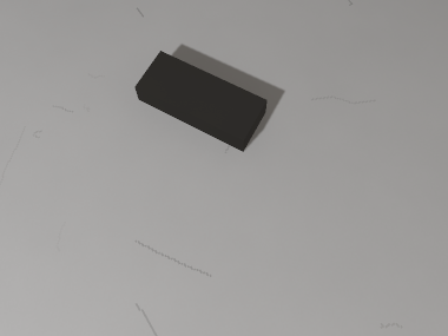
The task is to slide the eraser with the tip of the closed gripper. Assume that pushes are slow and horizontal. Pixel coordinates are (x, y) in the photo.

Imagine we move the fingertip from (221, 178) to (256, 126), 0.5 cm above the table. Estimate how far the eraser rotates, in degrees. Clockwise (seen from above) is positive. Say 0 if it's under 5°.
-32
